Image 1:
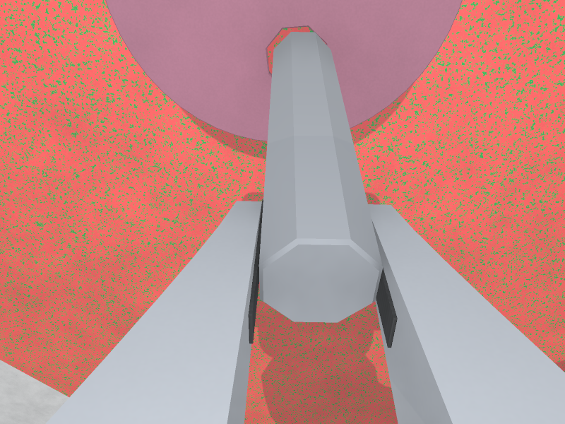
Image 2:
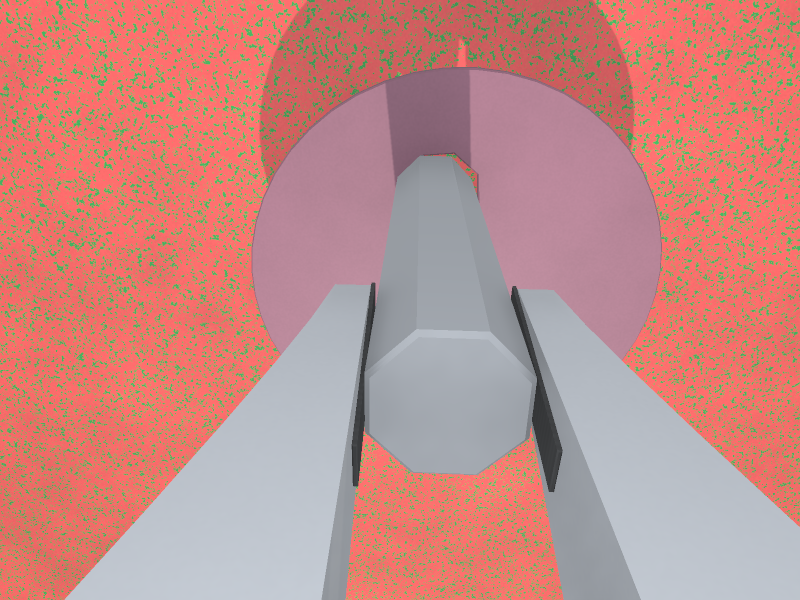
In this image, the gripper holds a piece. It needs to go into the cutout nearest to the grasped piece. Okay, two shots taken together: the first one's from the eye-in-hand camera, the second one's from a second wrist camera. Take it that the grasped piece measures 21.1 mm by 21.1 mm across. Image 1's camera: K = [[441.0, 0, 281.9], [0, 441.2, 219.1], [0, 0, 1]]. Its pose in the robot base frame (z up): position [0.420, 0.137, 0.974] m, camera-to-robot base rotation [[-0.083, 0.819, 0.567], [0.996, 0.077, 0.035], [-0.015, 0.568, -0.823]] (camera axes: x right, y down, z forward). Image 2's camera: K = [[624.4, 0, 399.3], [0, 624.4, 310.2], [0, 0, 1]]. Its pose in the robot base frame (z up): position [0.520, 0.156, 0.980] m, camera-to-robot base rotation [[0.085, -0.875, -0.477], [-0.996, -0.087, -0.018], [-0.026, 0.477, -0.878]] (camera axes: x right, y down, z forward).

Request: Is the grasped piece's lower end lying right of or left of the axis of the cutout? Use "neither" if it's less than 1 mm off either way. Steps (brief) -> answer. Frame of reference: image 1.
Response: Leading end at (301, 60), cutout at (297, 59)
Gap along the axis ≈ 0.9 mm
Pushed straight in, it lands at (301, 60)
Its miss has a component of 4.7 px right
Scale that way ≈ 2.66 px/mm
Offset = 4.7 / 2.66 = 1.8 mm
Answer: right

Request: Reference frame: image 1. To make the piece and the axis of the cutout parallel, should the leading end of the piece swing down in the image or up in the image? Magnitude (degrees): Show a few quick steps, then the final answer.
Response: Leading end at (301, 60)
50 mm back along its center line: (306, 121)
If it were straight, that would be at (305, 109)
The difference has a component of 12.6 px down in the image
At about 3.37 px/mm, that's 12.6 / 3.37 = 3.7 mm
Its tail end leans asin(3.7 / 50) = 4° that way, so its leading end points up in the image
Answer: 4° down

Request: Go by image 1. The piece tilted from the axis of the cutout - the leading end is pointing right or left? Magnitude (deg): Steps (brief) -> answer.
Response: Leading end at (301, 60)
50 mm back along its center line: (306, 121)
If it were straight, that would be at (305, 109)
The difference has a component of 1.3 px right
At about 3.52 px/mm, that's 1.3 / 3.52 = 0.4 mm
Its tail end leans asin(0.4 / 50) = 0° that way
Answer: 0°
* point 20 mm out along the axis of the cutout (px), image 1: (297, 75)
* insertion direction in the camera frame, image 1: [0.01, -0.57, 0.82]
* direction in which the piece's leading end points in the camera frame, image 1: [0.01, -0.63, 0.78]
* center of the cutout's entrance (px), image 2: (439, 192)
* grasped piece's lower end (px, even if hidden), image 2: (433, 192)
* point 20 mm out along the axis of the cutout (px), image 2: (442, 216)
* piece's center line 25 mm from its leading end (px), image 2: (435, 215)
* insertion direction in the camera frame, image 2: [0.03, -0.48, 0.88]
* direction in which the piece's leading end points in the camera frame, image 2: [0.03, -0.41, 0.91]
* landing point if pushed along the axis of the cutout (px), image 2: (433, 191)

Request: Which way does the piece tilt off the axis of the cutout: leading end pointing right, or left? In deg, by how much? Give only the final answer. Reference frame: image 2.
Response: 0°

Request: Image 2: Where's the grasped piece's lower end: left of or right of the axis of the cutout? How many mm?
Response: 1.7 mm left

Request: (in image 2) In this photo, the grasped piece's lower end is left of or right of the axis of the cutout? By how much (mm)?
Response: 1.7 mm left
